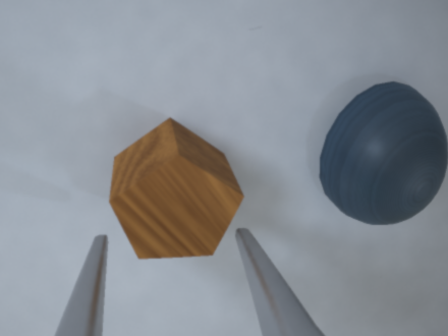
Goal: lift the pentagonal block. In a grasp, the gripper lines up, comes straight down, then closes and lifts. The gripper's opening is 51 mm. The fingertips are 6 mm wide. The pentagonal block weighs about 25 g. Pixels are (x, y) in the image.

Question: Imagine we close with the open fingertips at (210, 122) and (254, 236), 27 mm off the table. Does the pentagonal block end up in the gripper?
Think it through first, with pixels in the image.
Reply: Way in: clear.
The fingers overlap it by 4 mm from their tips.
They meet a corner or a slope.
That's too steep for friction to hold.
Answer: No.
